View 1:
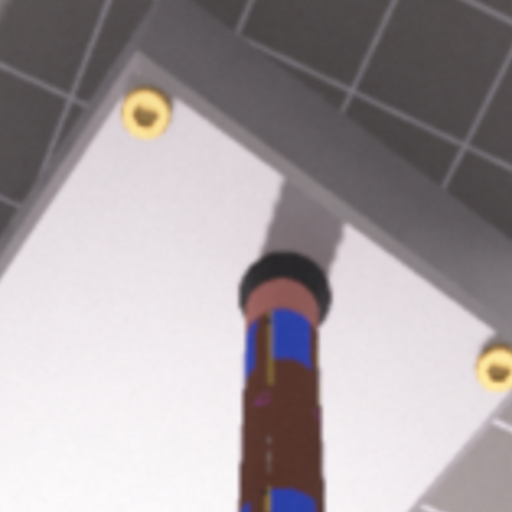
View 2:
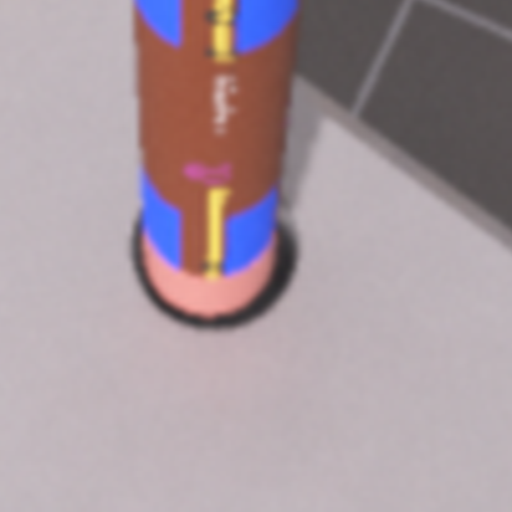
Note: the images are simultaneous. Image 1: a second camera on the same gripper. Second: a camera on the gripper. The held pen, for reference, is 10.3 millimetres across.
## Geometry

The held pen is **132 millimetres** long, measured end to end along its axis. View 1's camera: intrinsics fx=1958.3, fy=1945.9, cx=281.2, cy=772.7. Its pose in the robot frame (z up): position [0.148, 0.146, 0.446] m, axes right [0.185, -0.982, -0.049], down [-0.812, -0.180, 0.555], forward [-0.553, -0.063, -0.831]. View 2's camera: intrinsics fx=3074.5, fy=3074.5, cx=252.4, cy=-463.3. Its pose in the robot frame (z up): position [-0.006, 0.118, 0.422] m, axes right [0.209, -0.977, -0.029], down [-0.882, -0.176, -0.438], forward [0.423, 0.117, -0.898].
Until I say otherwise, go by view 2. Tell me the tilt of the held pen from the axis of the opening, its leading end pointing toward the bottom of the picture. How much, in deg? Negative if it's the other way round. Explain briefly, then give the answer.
Leading end at (209, 251)
50 mm back along its center line: (215, 70)
If it were straight, that would be at (177, 75)
The difference has a component of 4.8 px toward the top of the picture
At about 14.95 px/mm, that's 4.8 / 14.95 = 0.3 mm
Its rear end leans asin(0.3 / 50) = 0° that way
Final answer: 0
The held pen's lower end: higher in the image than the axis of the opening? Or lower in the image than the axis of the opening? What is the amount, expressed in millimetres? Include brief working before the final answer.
Leading end at (209, 251), opening at (215, 245)
Gap along the axis ≈ 2.9 mm
Pushed straight in, it lands at (210, 259)
Its miss has a component of 13.9 px toward the bottom of the picture
Scale that way ≈ 12.4 px/mm
Offset = 13.9 / 12.4 = 1.1 mm
Final answer: 1.1 mm lower
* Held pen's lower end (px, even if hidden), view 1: (281, 311)
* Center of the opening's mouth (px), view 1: (284, 297)
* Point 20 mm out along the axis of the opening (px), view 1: (277, 348)
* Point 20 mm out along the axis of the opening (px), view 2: (204, 184)
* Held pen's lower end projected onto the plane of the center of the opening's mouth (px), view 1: (282, 304)
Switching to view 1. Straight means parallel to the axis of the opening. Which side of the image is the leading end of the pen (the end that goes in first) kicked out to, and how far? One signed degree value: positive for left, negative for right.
3°
